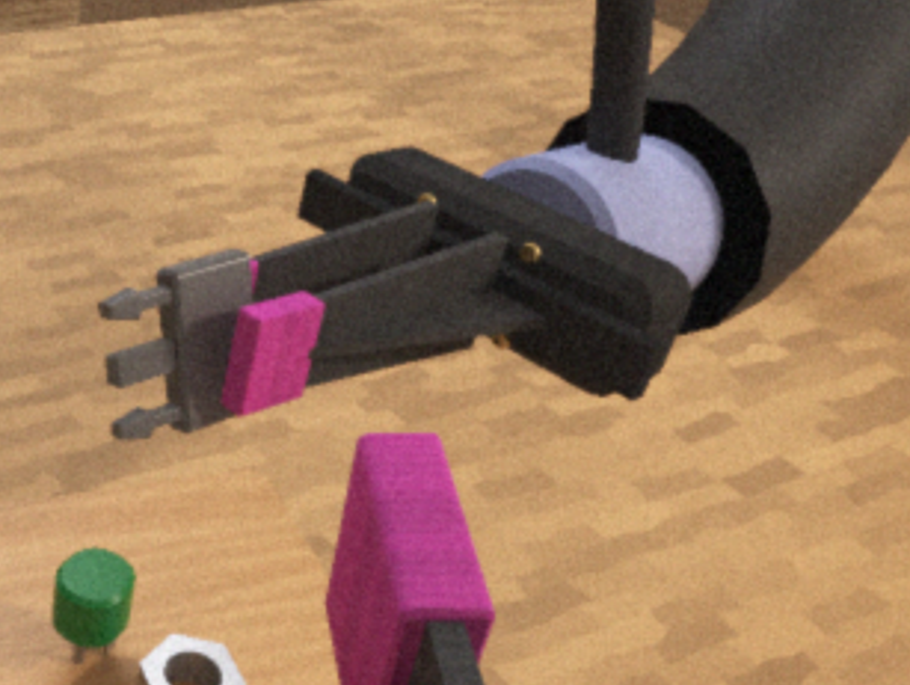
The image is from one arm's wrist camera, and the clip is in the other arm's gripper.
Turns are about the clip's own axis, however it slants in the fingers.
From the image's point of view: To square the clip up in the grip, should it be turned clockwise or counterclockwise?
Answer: Clockwise
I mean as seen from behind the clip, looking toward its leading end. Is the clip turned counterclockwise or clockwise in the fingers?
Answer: Clockwise
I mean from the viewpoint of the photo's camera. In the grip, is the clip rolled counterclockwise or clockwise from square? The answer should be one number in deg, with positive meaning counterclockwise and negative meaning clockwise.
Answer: +18
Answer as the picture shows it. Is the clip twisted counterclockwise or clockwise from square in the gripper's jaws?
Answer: Counterclockwise
